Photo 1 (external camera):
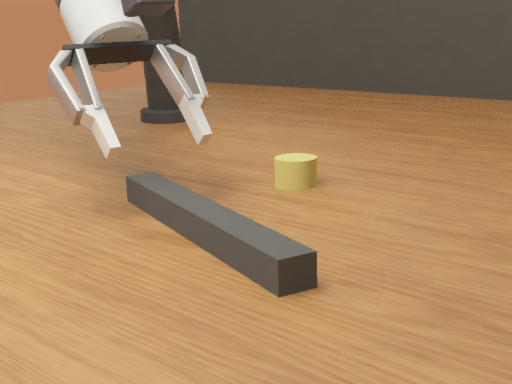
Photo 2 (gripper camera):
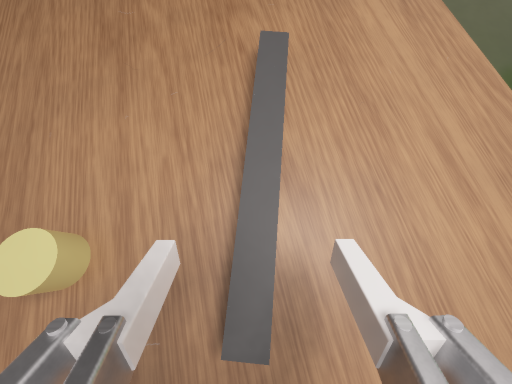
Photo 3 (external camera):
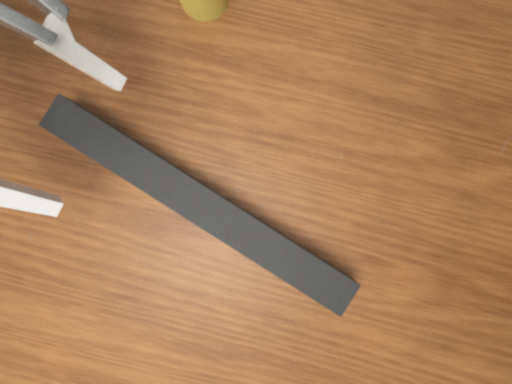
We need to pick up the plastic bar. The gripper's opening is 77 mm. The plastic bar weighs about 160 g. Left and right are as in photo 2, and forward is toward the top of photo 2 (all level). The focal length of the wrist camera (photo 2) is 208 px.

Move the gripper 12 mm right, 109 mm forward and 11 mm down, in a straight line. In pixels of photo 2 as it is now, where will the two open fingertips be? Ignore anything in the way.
(217, 93) and (325, 93)

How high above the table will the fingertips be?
48 mm

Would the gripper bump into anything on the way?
No
